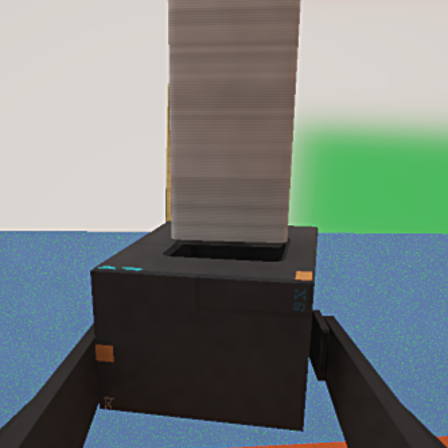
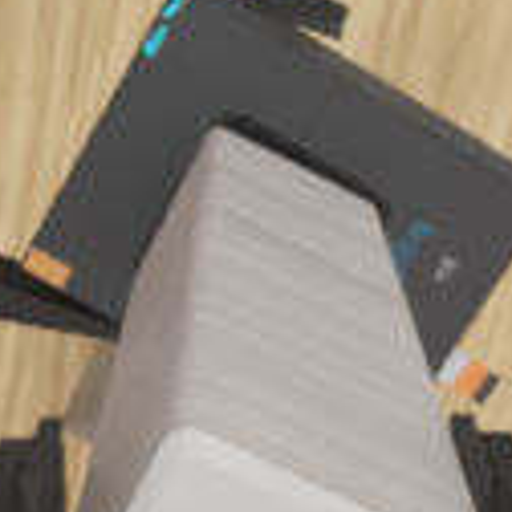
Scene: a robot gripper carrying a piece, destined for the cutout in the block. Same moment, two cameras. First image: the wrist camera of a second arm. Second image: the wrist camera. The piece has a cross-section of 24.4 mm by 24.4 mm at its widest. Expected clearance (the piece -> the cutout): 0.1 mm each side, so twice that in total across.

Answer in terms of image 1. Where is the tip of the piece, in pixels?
(232, 235)
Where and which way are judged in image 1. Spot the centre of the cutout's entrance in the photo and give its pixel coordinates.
(230, 246)
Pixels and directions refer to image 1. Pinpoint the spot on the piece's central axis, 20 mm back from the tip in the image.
(235, 143)
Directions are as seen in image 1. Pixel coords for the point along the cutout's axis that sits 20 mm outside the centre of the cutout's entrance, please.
(232, 155)
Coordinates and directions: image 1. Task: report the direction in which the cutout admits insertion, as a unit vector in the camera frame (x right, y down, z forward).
[0.00, 0.94, 0.35]
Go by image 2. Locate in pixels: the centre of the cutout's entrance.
(261, 241)
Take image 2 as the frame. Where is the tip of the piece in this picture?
(254, 247)
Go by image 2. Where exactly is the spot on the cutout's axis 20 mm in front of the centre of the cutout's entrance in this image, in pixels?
(262, 279)
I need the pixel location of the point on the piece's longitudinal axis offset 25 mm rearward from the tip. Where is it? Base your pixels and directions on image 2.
(254, 297)
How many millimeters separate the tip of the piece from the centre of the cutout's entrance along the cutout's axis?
2.6 mm
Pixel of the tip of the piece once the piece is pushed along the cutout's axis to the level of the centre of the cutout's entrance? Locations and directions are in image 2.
(254, 242)
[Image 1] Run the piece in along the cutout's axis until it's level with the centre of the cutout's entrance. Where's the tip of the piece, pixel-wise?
(232, 246)
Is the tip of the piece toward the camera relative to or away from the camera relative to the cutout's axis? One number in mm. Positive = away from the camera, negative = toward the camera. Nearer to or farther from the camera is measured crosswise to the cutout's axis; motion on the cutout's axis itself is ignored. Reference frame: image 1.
-0.8
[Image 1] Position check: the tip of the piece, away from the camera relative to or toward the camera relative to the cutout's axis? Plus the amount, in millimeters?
toward, 0.8 mm
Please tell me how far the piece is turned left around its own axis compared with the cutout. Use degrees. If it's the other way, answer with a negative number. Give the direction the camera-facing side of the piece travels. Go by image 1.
-3.7
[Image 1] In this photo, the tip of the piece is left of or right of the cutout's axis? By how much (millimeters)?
right, 0.5 mm
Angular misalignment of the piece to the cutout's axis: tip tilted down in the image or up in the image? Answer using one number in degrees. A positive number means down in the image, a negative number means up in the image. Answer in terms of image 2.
0.0
